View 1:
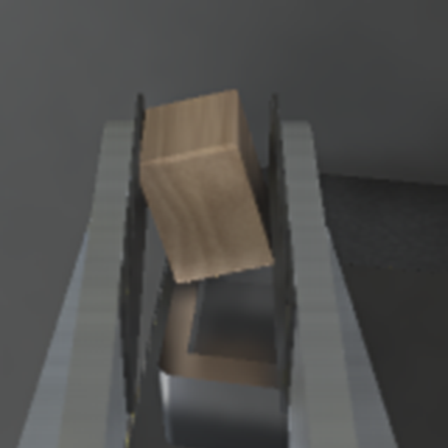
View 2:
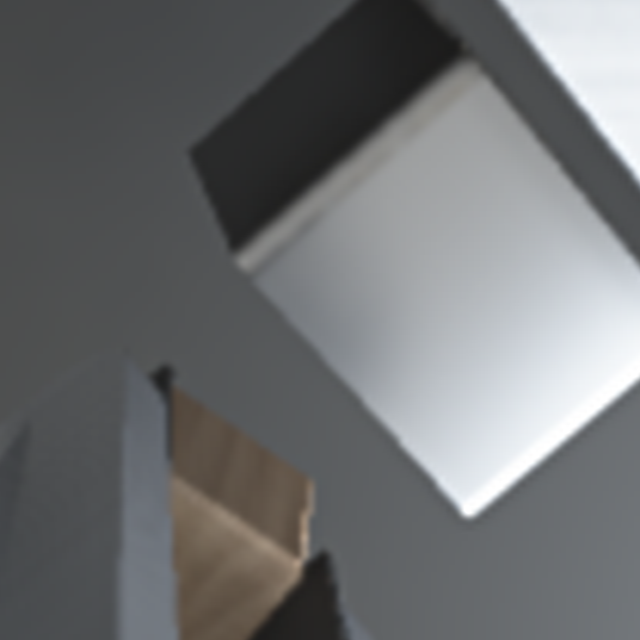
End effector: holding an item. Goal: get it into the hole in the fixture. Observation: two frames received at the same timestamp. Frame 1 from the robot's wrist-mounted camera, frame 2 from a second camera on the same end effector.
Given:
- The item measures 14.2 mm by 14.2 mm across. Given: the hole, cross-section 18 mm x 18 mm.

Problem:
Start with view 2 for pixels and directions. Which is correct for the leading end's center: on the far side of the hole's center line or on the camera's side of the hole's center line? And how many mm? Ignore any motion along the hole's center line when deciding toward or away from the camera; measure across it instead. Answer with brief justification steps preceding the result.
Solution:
View 2: leading end at (233, 468), hole at (326, 329)
View 1: leading end at (226, 242), hole at (254, 307)
Let g be the gap along the axis, d the offset away from view 2's camera, and s the offset downward in view 2
s ≈ 3.2 mm
In view 2 it looks 11.6 mm out along the axis: 1.0 g - 0.1 d = 11.6
In view 1 it looks 8.9 mm out along the axis: 0.57 g + 0.79 d - 0.23 s = 8.9
Solving: g = 12.0 mm, d = 3.6 mm
Answer: far side, 3.6 mm
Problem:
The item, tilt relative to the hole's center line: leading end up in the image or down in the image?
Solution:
up
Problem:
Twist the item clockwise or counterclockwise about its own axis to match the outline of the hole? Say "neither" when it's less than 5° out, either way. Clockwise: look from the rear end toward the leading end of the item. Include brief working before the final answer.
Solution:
Across its leading end, its midline runs from (159, 418) to (305, 518)
Matched to the hole, that would run from (158, 425) to (305, 511)
So it's rolled about 9° counterclockwise
Answer: clockwise
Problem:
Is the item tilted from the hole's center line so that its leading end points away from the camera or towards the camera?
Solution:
towards
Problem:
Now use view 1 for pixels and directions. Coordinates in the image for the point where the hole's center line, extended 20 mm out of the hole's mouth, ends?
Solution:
(253, 220)
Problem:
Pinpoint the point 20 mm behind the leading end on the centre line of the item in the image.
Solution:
(189, 132)
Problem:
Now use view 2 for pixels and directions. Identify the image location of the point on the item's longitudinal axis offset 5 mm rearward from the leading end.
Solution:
(194, 517)
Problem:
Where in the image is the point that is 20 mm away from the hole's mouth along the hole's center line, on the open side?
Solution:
(114, 512)
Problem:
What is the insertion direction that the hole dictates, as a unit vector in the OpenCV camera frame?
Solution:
[0.76, -0.63, -0.18]
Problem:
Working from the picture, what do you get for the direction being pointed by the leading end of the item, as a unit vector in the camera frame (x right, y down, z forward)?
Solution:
[0.58, -0.69, -0.43]
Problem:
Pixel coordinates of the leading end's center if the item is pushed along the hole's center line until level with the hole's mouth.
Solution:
(358, 361)
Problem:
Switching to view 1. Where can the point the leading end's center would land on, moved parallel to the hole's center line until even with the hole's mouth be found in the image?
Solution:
(227, 292)
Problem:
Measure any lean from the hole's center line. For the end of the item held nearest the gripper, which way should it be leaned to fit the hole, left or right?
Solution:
right
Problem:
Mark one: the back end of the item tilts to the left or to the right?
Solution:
left
